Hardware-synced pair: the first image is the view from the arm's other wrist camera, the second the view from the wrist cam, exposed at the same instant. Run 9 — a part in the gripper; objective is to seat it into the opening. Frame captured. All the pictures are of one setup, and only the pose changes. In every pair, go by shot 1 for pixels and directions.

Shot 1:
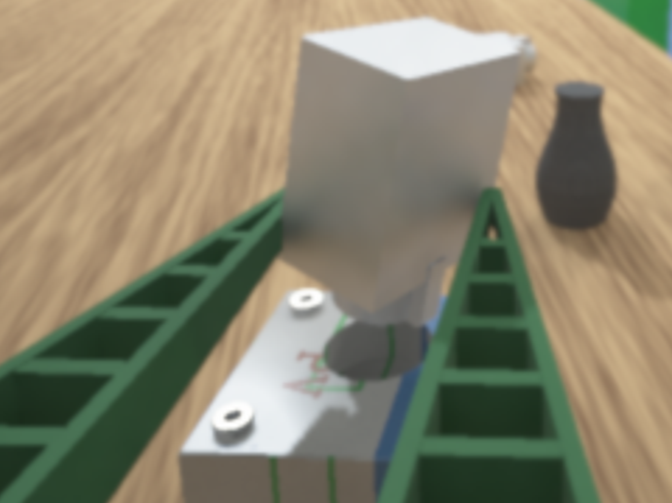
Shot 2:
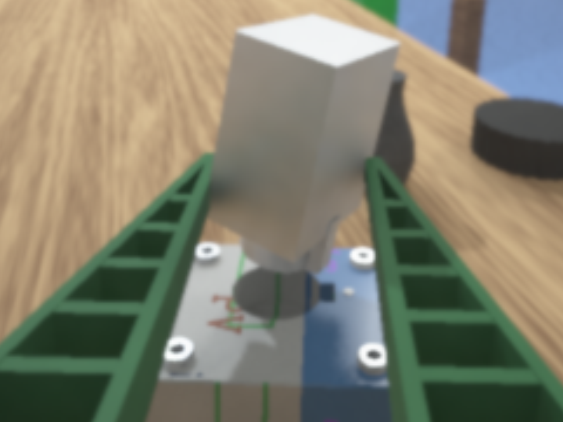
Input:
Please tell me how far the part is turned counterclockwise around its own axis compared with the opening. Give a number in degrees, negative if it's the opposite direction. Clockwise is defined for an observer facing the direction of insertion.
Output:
-28.4

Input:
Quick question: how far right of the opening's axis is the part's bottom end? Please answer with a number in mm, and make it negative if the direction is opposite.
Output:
0

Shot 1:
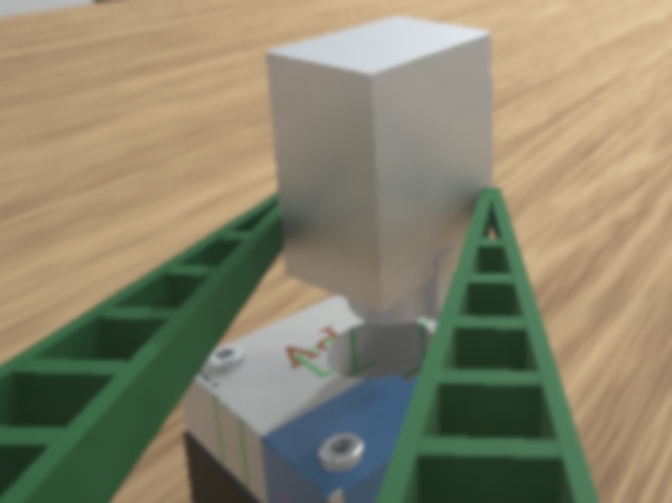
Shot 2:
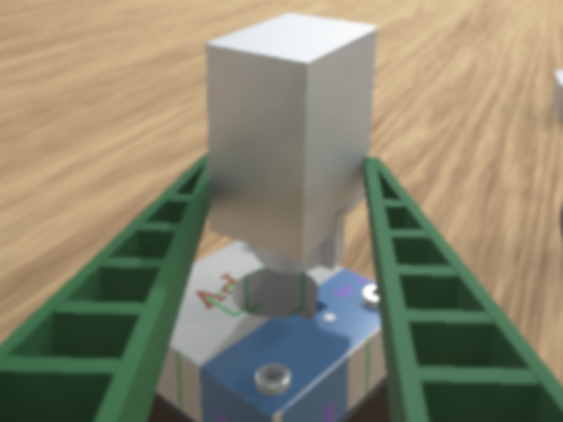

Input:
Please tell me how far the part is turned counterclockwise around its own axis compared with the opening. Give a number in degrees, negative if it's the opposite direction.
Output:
12.0

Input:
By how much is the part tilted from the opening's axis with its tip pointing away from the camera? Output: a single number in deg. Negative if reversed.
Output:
3.2

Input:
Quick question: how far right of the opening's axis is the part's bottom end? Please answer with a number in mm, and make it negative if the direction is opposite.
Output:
3

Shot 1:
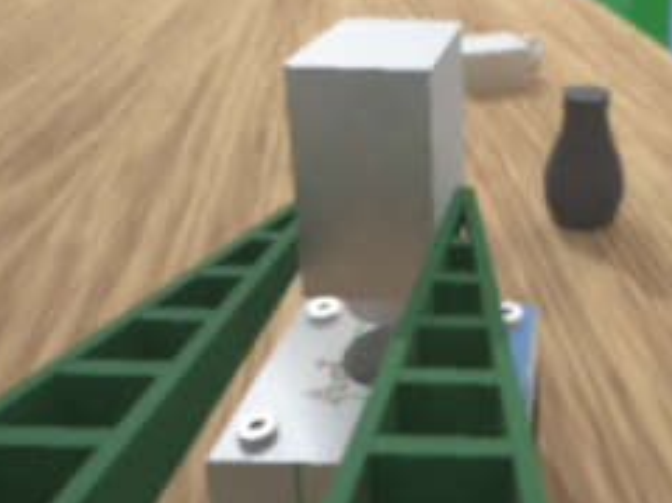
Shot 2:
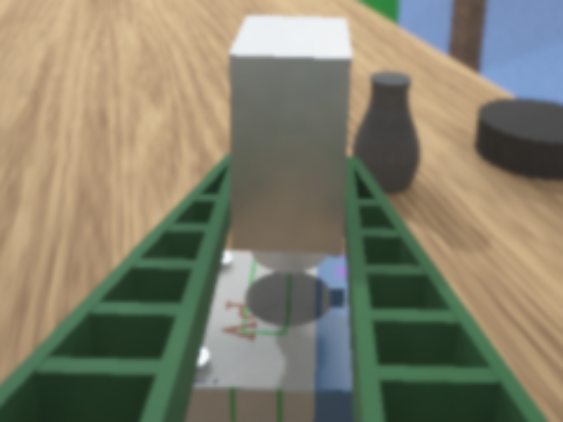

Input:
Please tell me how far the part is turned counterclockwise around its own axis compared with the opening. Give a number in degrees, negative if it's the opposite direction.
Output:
0.0

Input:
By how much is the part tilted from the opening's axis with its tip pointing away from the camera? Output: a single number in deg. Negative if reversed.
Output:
0.0

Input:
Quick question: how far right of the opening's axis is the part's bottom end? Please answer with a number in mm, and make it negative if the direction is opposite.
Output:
0

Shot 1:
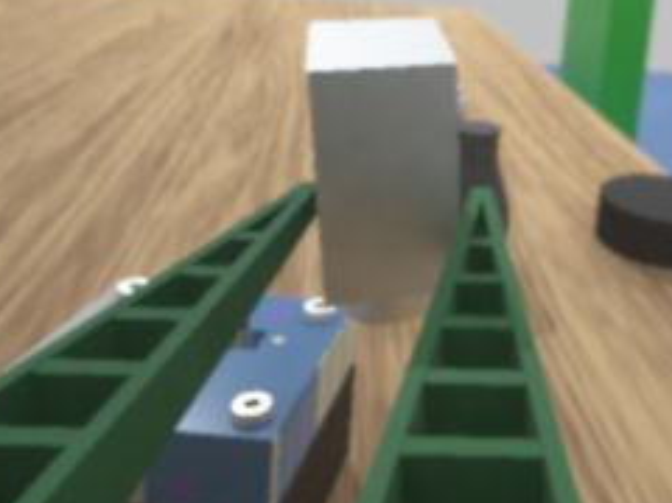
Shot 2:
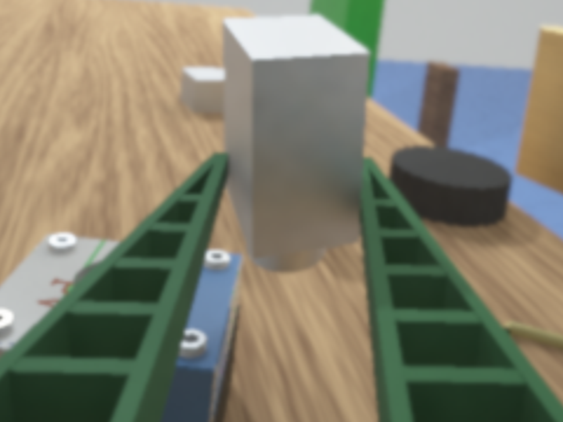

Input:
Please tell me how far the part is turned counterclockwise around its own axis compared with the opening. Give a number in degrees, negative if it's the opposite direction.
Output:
17.9

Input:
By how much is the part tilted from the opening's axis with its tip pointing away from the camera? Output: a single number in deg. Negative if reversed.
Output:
4.4

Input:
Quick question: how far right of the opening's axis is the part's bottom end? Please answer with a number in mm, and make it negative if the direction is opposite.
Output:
31

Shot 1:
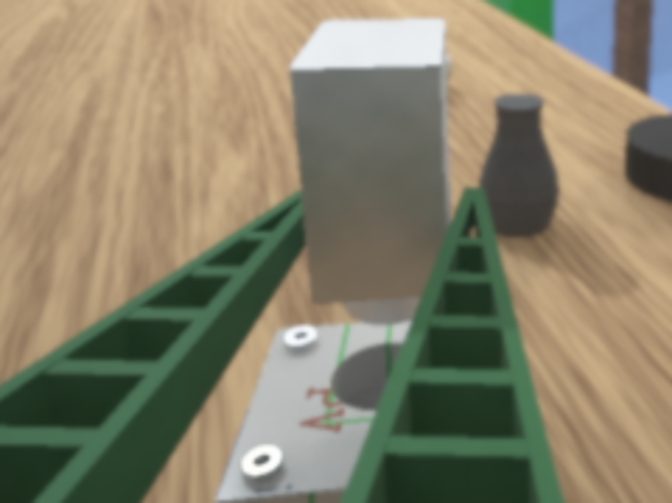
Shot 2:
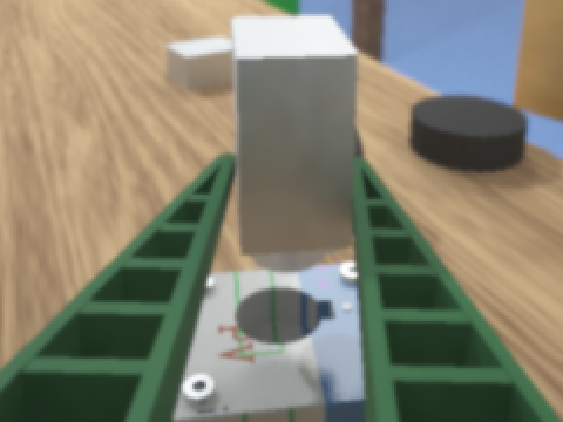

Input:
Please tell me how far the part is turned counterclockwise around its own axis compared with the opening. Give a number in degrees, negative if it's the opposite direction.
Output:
-0.3

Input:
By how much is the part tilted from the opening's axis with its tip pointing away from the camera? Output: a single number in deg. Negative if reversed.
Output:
0.1

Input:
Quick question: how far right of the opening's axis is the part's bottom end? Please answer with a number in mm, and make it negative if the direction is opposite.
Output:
2

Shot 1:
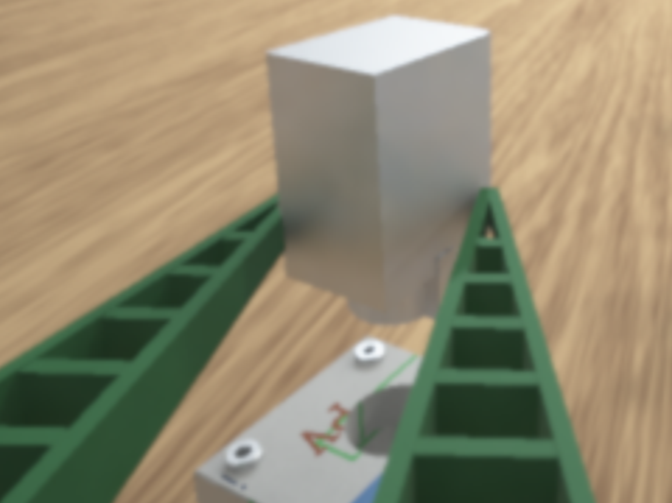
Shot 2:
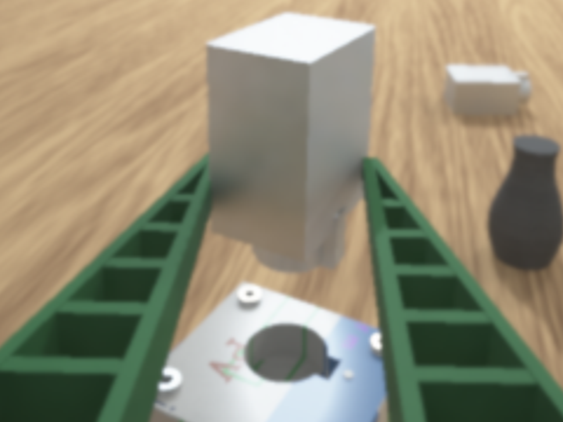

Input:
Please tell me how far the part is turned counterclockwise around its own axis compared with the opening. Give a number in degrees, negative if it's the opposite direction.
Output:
0.0

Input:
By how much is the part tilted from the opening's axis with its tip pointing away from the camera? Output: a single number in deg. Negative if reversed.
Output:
0.0

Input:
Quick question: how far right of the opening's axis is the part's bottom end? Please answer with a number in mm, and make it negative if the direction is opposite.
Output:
1
